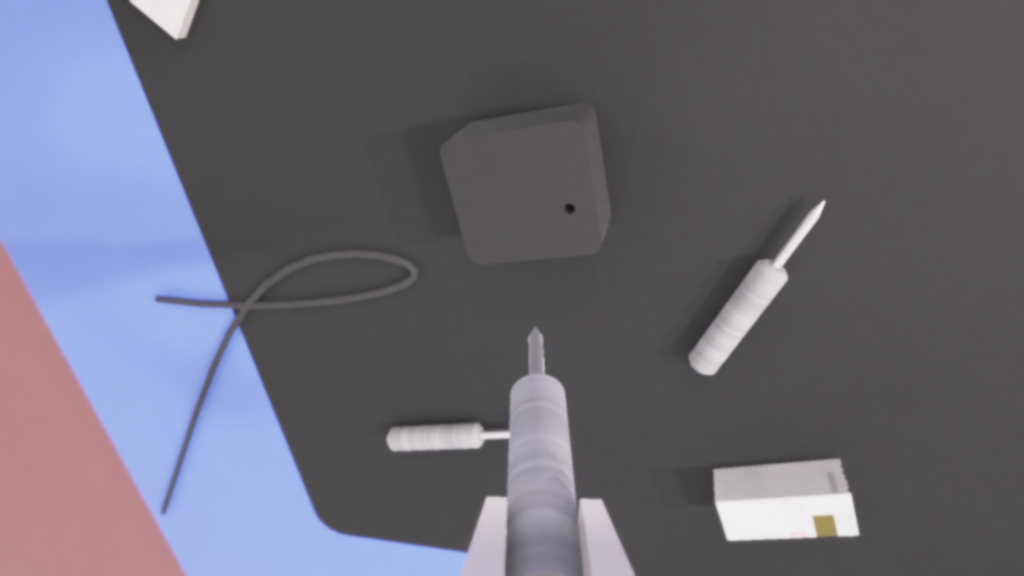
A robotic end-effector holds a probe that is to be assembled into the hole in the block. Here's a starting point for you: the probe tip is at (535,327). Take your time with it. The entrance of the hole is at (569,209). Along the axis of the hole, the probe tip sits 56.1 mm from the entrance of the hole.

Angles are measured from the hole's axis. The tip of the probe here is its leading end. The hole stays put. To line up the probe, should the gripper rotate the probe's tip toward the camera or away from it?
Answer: Rotate the tip 7° toward the camera.

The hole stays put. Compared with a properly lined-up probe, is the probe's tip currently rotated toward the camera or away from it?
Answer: The tip is rotated 7° away from the camera.

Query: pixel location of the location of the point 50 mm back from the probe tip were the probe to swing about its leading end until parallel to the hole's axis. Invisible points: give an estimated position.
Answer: (480,461)

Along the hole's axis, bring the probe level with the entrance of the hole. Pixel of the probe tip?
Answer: (570,242)

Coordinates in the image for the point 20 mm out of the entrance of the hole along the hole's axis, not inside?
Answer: (558,232)

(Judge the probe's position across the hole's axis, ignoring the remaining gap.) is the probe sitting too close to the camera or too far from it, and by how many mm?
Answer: too far from the camera, 11.6 mm

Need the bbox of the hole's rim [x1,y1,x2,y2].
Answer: [563, 203, 575, 214]

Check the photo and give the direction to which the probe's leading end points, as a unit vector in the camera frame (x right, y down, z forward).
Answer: [0.02, -0.45, 0.89]

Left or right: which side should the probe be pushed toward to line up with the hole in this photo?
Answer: left

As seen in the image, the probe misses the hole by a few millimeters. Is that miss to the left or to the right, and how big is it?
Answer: To the right, 4.9 mm

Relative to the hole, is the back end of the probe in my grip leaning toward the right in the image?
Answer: Yes

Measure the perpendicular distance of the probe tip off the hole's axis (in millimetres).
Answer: 12.6 mm
